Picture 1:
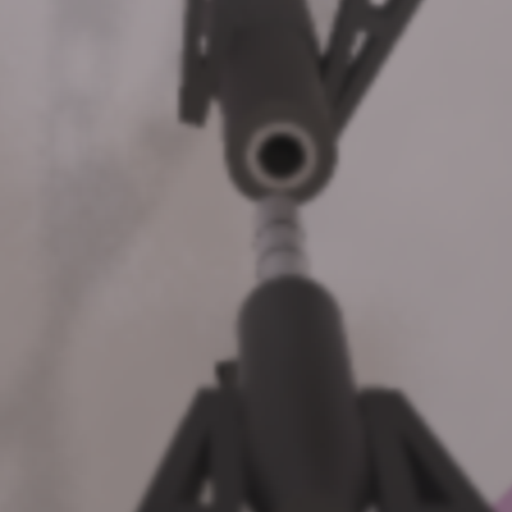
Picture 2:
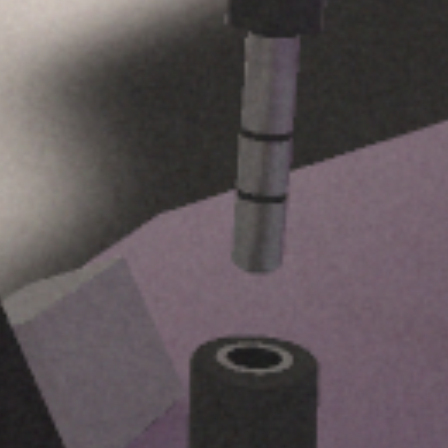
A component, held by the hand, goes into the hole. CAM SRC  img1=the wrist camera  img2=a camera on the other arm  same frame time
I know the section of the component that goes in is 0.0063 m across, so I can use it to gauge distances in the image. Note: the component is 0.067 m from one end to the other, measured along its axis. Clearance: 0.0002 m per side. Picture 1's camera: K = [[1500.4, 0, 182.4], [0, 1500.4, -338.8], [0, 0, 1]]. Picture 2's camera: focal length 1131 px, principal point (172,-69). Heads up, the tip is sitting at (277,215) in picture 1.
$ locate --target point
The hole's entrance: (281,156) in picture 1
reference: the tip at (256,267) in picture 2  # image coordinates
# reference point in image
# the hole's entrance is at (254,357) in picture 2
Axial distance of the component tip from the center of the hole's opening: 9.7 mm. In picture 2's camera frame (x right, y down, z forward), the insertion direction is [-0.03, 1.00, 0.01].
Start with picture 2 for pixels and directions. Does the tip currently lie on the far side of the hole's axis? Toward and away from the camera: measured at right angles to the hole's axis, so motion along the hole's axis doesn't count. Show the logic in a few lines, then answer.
Picture 2: tip at (256,267), hole at (254,357)
Picture 1: tip at (277,215), hole at (281,156)
Let g be the gap along the axis, d the offset away from picture 2's camera, and s the offset to the right in picture 2
s ≈ -0.1 mm
In picture 2 it looks 10.4 mm out along the axis: 0.93 g + 0.36 d = 10.4
In picture 1 it looks 7.0 mm out along the axis: 0.41 g + 0.79 d - 0.46 s = 7.0
Solving: g = 9.7 mm, d = 3.8 mm
Final answer: yes
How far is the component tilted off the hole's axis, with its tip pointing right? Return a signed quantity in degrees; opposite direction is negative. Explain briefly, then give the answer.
Tip at (256,267)
30 mm back along its center line: (274,26)
If it were straight, that would be at (263,24)
The difference has a component of 11.0 px right
At about 8.22 px/mm, that's 11.0 / 8.22 = 1.3 mm
Its back end leans asin(1.3 / 30) = 2° that way, so its tip points left
Final answer: -2
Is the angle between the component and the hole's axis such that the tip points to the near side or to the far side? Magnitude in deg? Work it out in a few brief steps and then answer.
If it were straight, the component would be seen about 73° from end-on
It's seen about 70° from end-on
Its back end leans 73 - 70 = 3° to the near side, so its tip points to the far side
Final answer: far side, 3°
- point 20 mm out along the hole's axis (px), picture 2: (259,191)
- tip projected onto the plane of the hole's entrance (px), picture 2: (254,345)
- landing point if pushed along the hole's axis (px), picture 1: (272,182)
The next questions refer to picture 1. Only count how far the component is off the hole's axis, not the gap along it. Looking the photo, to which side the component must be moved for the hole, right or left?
Right
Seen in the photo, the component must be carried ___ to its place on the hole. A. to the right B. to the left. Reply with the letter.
A
